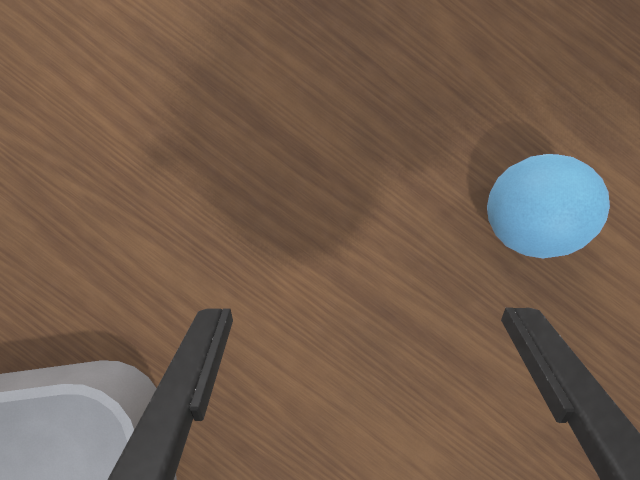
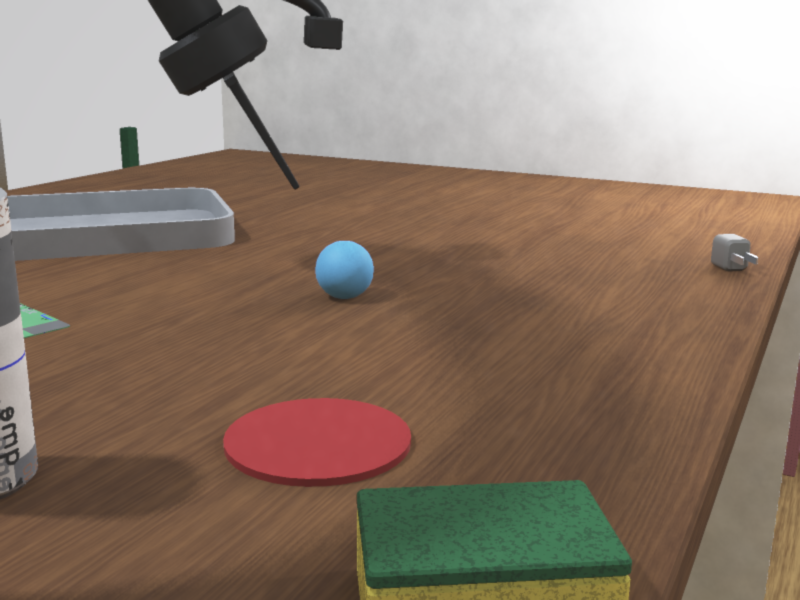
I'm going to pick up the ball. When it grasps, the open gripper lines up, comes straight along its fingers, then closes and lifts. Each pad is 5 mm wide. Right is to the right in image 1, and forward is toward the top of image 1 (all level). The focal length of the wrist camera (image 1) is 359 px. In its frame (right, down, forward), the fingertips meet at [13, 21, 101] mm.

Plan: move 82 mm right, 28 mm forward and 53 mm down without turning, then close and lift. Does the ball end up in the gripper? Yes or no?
Yes

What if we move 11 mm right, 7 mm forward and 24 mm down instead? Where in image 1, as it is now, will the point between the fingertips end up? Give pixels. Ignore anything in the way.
[390, 274]

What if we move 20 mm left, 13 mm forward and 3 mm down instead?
[296, 266]

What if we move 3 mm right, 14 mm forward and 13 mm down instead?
[370, 260]

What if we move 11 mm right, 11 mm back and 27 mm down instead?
[389, 324]

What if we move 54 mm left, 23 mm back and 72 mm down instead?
[240, 320]

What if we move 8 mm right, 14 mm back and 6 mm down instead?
[390, 354]

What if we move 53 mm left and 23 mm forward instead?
[176, 232]
